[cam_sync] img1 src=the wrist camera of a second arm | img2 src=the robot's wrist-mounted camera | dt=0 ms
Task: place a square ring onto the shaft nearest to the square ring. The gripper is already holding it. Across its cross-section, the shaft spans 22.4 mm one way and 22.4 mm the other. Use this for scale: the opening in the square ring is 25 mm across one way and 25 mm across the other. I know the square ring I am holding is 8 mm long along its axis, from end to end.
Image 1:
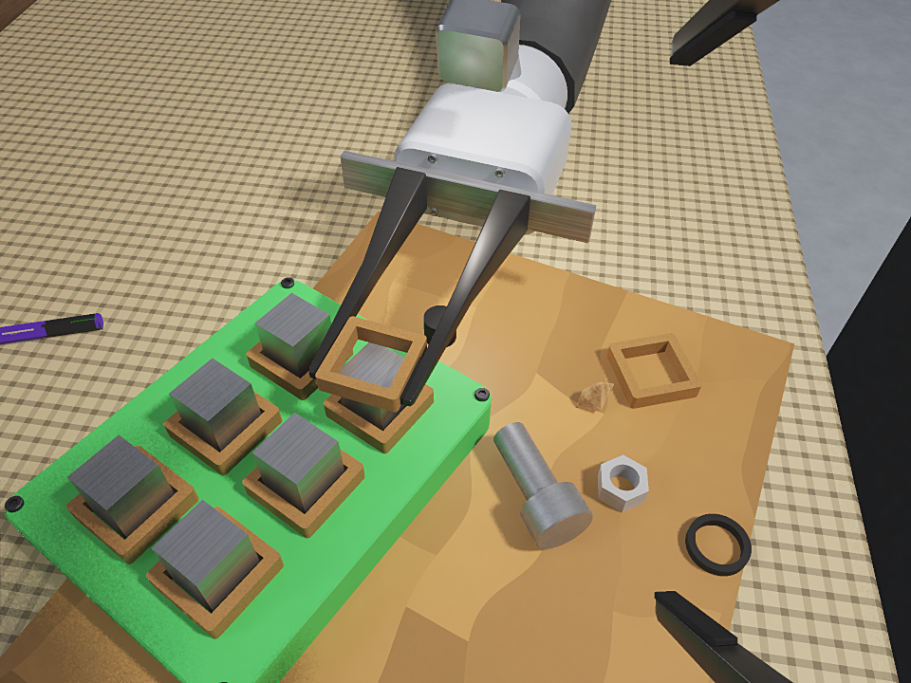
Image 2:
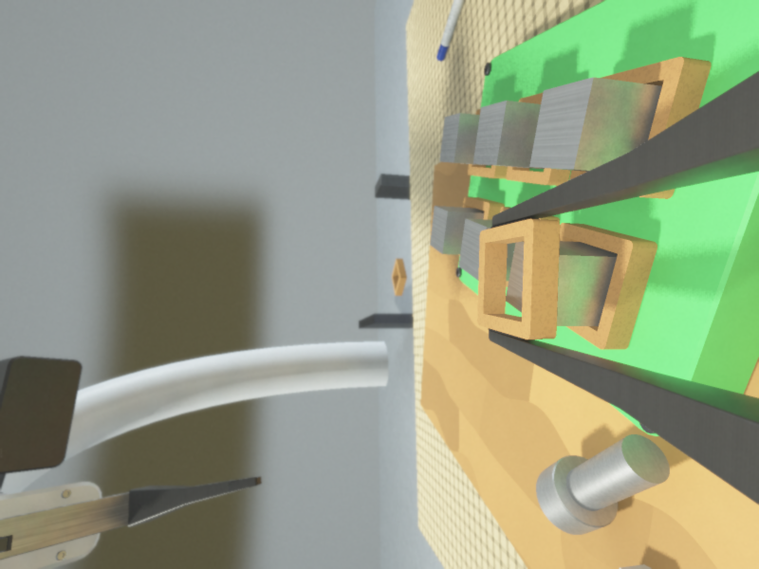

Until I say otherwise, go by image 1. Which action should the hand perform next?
Roll the square ring 17 degrees clockwise, as seen from its rear end. Then guide it straight on.
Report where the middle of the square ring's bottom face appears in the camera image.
(373, 369)
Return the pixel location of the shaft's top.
(375, 368)
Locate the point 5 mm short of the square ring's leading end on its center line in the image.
(372, 361)
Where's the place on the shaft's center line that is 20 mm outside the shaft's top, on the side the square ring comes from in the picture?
(371, 335)
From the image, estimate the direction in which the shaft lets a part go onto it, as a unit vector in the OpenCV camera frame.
[-0.01, 0.65, 0.76]
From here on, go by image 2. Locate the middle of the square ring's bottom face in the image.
(525, 279)
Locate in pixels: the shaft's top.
(527, 280)
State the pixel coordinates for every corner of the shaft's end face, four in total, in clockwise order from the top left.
(516, 239), (555, 254), (539, 326), (505, 300)
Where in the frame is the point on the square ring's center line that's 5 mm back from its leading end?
(511, 278)
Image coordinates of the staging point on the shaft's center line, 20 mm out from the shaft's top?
(469, 279)
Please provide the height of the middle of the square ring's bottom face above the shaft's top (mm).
0.1 mm
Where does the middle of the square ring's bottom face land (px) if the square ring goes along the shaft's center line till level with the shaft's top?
(526, 279)
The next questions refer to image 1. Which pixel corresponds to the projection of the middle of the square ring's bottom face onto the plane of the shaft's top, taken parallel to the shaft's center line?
(373, 369)
